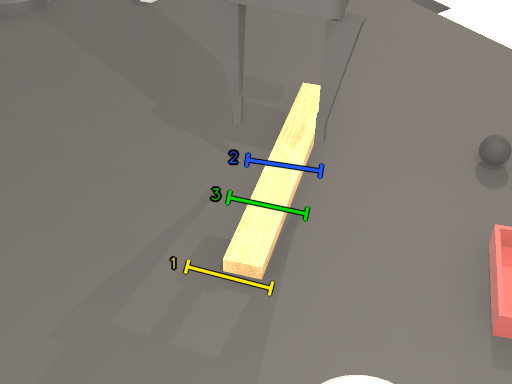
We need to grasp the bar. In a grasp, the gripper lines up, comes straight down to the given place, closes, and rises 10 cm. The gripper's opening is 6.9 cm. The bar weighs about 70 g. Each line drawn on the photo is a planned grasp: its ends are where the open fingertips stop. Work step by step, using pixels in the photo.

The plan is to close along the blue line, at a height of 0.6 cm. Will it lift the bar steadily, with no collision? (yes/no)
Open fingertips: [247, 159] and [320, 171]
Way in: clear.
The fingers overlap it by 0.7 cm from their tips.
Width at the pads: 3.1 cm
Once gripped, the pads press on it head-on.
Weight: about 70 g
Center of mass: [285, 166], 0.2 cm horizontally from the middle of where it's gripped
The pads can hold that.
Answer: yes
